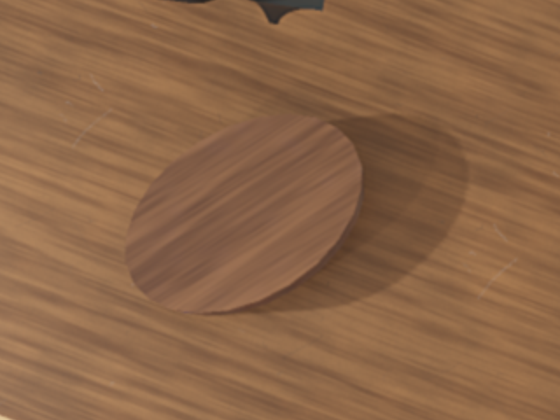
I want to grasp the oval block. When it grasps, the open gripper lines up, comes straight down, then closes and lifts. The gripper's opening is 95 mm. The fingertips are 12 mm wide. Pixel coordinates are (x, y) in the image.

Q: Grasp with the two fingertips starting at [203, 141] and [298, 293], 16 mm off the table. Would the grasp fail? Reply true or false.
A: false
